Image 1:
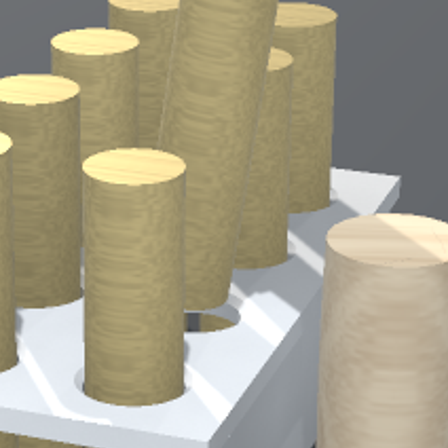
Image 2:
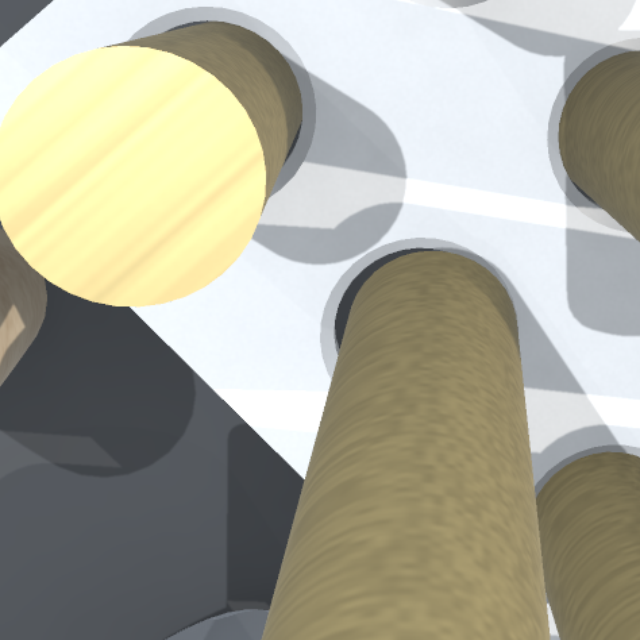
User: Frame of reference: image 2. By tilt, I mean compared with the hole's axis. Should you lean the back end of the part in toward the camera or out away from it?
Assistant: toward
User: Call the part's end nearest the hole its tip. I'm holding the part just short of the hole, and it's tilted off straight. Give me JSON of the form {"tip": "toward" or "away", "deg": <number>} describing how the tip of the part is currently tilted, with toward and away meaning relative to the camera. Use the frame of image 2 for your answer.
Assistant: {"tip": "toward", "deg": 5}
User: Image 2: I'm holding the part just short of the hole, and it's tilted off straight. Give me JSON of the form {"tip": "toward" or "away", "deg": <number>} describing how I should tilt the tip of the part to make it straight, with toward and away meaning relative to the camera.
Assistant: {"tip": "away", "deg": 5}
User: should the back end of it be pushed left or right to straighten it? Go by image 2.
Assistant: right
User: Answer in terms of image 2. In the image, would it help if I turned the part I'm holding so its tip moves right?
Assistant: No
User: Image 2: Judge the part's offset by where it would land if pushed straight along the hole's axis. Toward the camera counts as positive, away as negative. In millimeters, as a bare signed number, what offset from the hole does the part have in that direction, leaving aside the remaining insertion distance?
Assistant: 1.9
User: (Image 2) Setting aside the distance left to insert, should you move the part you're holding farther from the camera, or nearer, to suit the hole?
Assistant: Farther
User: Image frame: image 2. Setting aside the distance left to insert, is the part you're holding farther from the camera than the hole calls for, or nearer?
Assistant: Nearer
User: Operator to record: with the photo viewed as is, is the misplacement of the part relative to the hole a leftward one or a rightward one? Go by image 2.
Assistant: Rightward
